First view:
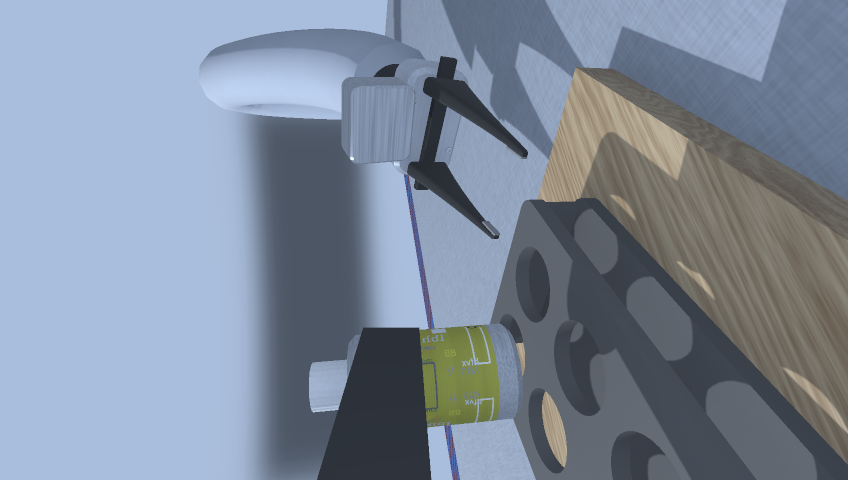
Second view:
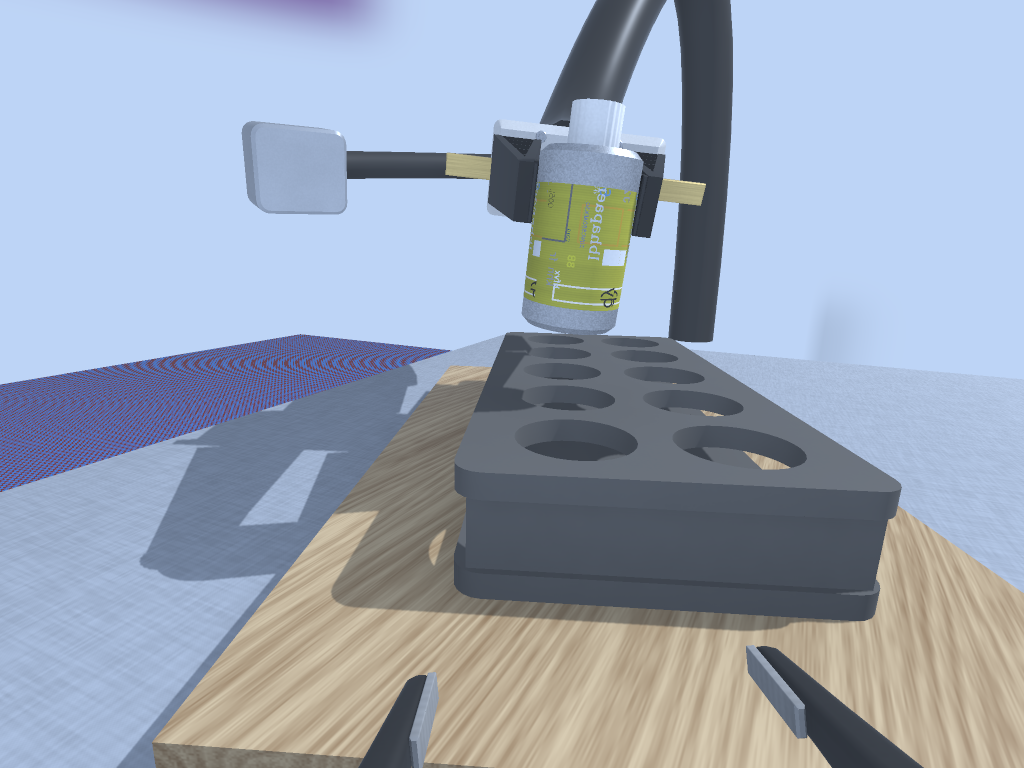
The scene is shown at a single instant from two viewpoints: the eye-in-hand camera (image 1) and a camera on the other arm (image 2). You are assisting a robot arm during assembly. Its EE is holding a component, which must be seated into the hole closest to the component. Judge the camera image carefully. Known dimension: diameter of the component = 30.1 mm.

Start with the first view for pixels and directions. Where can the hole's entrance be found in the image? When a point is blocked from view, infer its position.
(577, 366)
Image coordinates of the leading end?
(510, 369)
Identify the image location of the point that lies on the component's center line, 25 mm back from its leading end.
(435, 375)
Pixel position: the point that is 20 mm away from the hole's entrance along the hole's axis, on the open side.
(522, 373)
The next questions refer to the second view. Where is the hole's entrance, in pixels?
(567, 396)
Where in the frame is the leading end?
(567, 324)
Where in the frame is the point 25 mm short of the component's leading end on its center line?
(578, 245)
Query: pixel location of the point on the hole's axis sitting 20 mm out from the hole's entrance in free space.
(570, 337)
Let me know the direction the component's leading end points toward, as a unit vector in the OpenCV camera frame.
[-0.11, 0.94, 0.31]
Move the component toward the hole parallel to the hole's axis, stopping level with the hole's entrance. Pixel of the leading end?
(563, 397)
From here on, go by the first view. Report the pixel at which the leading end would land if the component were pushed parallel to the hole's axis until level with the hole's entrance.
(576, 361)
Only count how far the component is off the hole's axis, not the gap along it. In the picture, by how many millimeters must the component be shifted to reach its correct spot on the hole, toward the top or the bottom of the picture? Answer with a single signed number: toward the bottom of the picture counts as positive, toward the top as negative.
+1.7 mm
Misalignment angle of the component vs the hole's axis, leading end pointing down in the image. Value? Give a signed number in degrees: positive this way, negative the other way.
+1
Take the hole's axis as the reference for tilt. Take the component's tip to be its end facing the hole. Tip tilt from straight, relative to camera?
7° toward the camera.
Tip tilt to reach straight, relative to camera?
7° away from the camera.
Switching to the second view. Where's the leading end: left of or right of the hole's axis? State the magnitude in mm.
1.2 mm left
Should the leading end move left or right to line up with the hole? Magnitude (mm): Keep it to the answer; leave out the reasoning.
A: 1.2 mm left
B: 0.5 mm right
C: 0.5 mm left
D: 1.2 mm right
D
